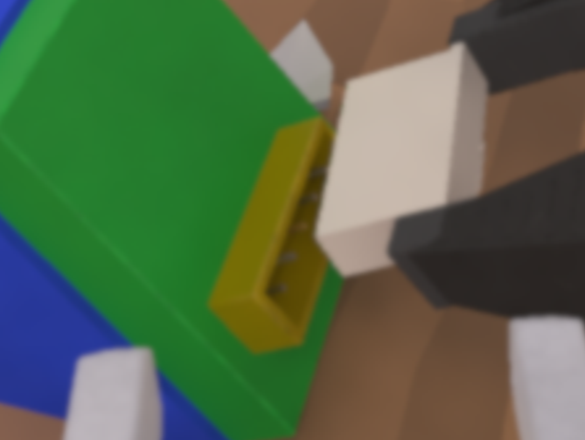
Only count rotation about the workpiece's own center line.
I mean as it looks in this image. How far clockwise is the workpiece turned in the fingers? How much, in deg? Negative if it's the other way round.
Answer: 0.5
